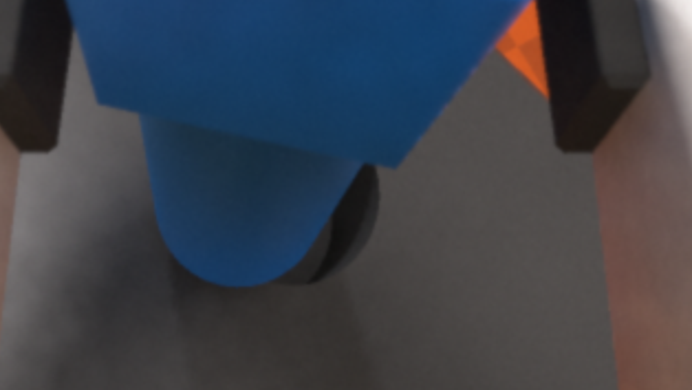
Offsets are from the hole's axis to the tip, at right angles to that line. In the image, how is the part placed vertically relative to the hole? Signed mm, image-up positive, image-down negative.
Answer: -2.2 mm
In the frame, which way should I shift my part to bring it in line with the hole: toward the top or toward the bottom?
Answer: top
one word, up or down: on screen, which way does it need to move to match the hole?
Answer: up
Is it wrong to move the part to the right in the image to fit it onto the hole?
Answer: No
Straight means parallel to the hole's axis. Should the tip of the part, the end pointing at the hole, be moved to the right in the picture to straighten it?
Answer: No
